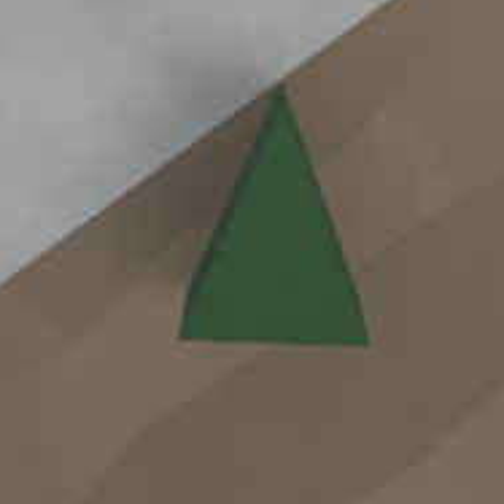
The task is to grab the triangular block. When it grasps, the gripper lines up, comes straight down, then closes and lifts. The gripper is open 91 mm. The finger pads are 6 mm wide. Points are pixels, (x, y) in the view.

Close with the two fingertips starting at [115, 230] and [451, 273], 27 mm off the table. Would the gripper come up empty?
No.
